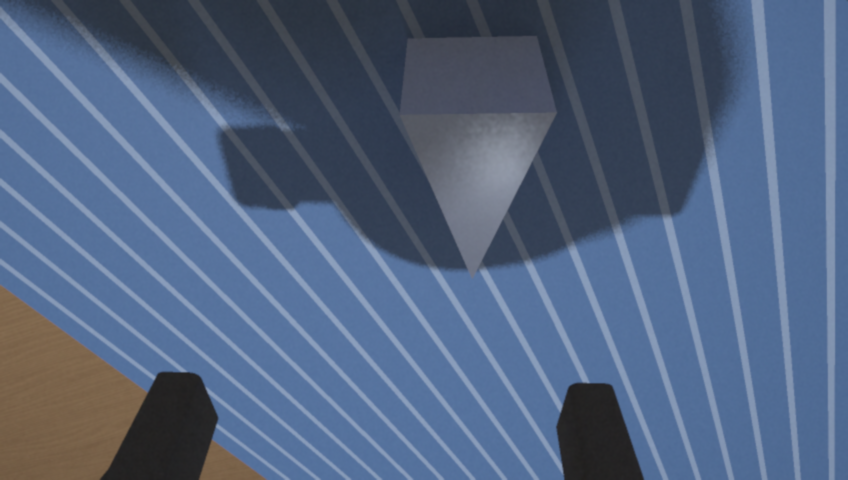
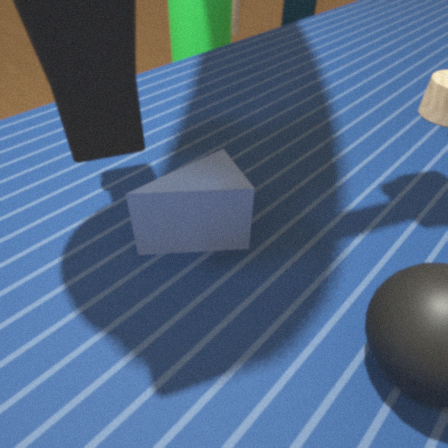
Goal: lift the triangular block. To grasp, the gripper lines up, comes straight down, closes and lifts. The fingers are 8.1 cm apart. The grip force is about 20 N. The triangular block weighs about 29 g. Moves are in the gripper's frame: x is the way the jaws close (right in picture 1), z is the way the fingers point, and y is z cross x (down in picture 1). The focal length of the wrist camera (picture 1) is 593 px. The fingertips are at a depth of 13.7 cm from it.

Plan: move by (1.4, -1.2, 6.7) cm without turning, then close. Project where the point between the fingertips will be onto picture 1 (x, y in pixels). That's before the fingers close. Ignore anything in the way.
(447, 184)

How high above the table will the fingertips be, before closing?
0.7 cm

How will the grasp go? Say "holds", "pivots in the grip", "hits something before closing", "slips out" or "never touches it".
holds

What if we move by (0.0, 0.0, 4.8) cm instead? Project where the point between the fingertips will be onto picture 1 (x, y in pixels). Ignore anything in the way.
(397, 256)

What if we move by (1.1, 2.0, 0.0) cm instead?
(430, 448)
